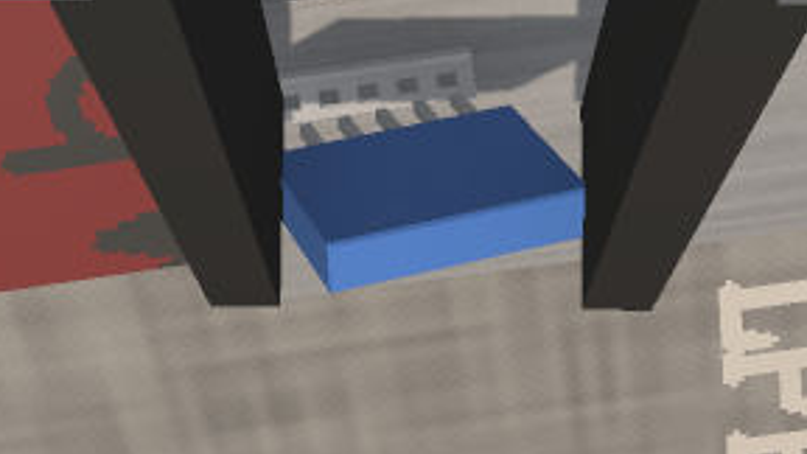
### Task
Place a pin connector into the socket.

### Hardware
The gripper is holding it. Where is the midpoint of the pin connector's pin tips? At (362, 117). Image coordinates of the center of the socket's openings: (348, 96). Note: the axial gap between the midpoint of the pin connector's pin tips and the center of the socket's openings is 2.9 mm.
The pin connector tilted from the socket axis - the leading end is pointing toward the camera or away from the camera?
away

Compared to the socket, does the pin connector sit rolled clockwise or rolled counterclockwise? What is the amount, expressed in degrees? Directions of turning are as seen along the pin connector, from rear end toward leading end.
clockwise, 7 degrees

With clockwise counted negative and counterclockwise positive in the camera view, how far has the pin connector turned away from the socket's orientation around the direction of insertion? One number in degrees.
-7°

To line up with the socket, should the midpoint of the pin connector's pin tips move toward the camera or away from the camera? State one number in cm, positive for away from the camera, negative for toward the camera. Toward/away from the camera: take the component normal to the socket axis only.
-0.03

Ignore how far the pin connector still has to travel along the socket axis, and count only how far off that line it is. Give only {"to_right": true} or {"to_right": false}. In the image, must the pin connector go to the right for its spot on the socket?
{"to_right": false}

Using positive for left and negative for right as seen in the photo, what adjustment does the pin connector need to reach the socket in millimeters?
+1.0 mm

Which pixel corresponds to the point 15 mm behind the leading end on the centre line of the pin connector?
(421, 190)

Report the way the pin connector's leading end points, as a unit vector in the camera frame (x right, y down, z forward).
[-0.32, -0.49, 0.81]
